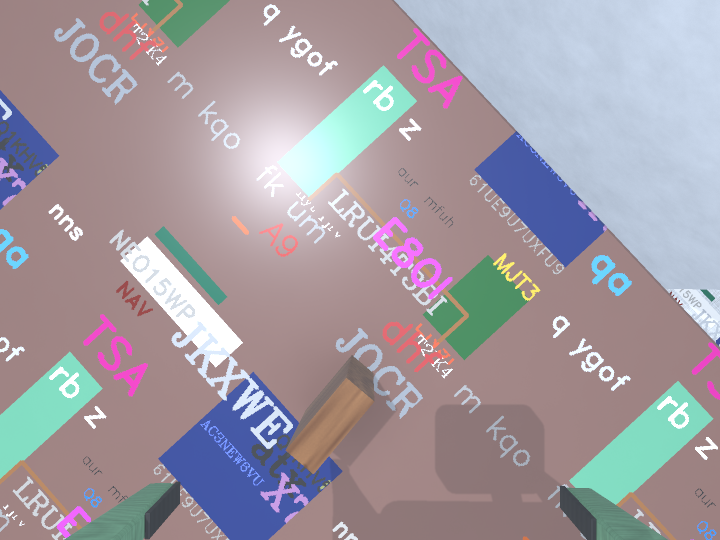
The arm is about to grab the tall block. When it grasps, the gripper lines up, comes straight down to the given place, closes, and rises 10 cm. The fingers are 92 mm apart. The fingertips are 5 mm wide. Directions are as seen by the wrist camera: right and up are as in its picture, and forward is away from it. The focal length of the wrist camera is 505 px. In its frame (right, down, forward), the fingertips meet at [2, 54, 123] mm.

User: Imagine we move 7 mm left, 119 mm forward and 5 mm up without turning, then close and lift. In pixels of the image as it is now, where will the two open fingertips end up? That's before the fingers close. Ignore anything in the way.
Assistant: [253, 372] and [446, 373]

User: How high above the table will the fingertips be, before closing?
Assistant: 51 mm

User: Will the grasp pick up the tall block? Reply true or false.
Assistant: false

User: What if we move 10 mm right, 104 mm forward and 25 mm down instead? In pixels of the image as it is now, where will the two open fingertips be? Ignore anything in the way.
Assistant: [285, 445] and [491, 447]

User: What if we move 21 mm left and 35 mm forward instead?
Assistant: [153, 443] and [447, 446]

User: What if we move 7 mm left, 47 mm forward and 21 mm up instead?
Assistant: [207, 368] and [481, 370]

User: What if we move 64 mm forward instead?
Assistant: [241, 416] and [490, 418]

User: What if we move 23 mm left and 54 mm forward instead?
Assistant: [170, 424] and [432, 427]

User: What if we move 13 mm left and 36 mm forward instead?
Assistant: [180, 442] and [473, 445]
